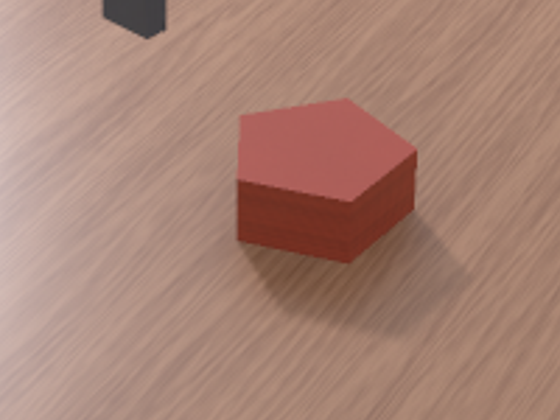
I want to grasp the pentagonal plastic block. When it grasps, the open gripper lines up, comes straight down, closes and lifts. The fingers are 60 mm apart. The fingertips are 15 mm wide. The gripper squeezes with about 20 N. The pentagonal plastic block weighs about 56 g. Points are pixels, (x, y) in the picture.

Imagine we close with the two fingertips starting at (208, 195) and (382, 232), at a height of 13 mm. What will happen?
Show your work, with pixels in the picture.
Way in: clear.
The fingers overlap it by 12 mm from their tips.
Width at the pads: 45 mm
Once gripped, the pads press on it about 20° from head-on.
Weight: about 56 g
Center of mass: (317, 178), 23 mm horizontally from the middle of where it's gripped
The pads can hold that.
Answer: It's held firmly, and lifts cleanly.
